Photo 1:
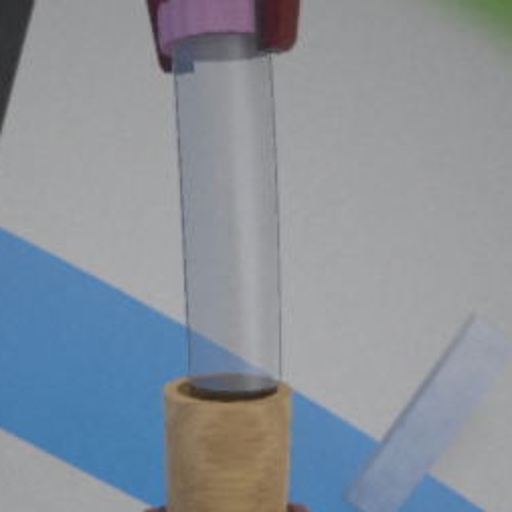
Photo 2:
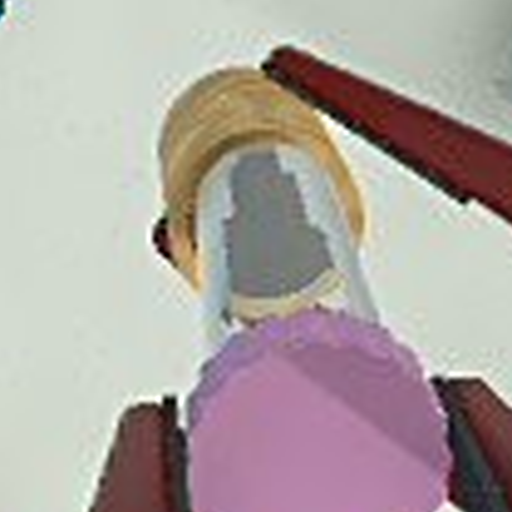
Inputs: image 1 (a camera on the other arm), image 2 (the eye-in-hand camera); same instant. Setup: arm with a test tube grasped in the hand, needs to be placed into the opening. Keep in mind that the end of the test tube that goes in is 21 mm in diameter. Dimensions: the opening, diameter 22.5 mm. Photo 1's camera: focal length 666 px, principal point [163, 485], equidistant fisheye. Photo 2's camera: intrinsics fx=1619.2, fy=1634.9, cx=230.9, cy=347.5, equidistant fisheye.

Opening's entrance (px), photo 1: [227, 388]
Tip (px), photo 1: [235, 384]
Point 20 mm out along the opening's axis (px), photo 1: [227, 298]
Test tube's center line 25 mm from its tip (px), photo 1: [232, 272]
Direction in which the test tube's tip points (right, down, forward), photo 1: [0.05, 0.93, 0.38]
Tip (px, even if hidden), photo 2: [266, 210]
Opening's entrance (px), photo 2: [266, 225]
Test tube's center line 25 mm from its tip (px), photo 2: [277, 267]
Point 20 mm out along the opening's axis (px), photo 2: [280, 270]
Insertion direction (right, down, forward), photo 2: [-0.08, -0.37, 0.93]
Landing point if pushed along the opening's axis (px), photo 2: [265, 209]
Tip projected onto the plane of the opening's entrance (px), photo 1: [235, 386]
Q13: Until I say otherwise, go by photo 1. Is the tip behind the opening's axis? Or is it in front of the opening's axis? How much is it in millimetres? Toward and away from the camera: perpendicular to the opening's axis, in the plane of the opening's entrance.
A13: 2 mm behind
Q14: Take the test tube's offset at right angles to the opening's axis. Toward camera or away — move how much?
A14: 2 mm toward the camera.
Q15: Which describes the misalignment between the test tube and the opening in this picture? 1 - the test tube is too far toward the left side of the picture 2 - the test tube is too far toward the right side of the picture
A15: 2
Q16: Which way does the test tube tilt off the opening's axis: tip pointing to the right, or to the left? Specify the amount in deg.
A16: 1.4° right
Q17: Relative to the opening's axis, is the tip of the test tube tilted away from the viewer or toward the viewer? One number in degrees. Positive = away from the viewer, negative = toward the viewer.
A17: -1.5
